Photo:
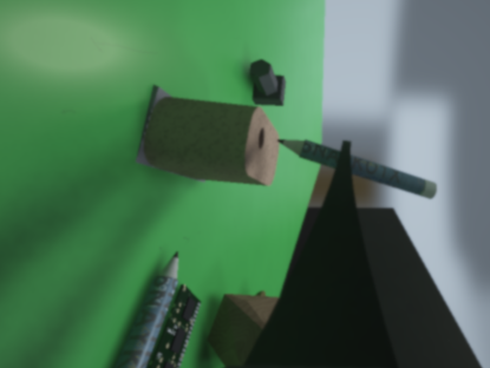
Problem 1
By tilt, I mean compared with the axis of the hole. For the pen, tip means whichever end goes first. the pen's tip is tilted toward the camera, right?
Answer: yes
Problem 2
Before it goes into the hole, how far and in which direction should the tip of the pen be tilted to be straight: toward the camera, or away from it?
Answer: 9° away from the camera
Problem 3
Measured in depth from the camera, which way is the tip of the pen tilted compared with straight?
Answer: Toward the camera
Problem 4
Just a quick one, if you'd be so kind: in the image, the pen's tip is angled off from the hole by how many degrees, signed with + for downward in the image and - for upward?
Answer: -13°
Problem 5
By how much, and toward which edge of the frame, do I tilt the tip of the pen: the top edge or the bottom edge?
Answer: 13° toward the bottom edge
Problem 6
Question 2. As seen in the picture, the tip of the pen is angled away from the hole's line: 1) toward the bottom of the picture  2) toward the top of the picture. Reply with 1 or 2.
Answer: 2
